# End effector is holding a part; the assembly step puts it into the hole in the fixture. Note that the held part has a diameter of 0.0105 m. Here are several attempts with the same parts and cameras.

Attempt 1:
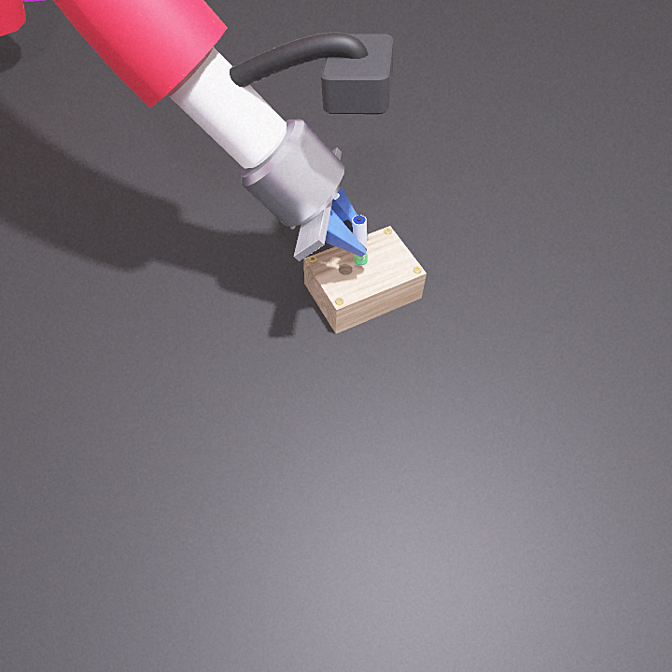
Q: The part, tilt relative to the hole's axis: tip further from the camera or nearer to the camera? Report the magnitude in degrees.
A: nearer, 3°

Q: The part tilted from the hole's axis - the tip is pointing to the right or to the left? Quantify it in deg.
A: right, 5°

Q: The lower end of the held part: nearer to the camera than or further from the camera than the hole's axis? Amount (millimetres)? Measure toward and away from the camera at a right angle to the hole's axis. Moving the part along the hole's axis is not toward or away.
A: nearer, 1 mm

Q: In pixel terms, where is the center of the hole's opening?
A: (345,269)

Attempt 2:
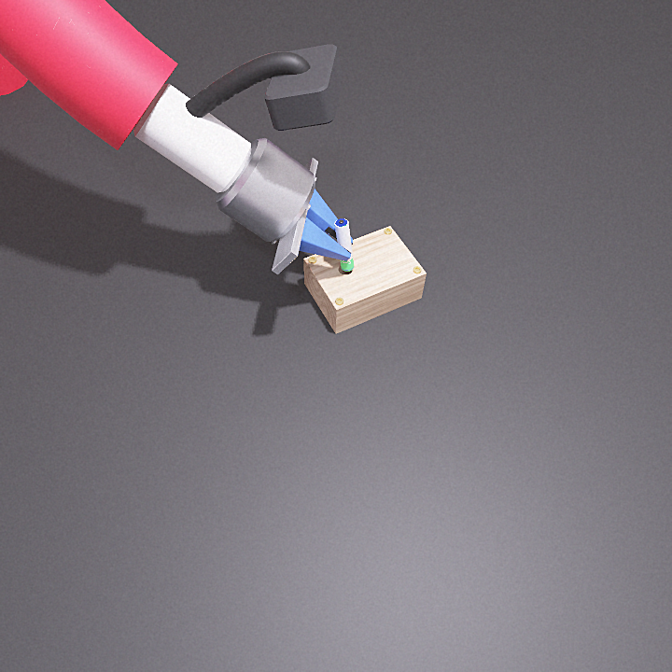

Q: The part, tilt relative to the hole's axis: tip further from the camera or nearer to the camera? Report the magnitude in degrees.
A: nearer, 9°

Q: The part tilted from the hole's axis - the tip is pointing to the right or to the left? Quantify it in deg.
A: right, 8°

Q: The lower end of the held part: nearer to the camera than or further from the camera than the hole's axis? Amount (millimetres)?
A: 0 mm

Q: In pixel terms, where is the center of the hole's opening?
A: (345,269)
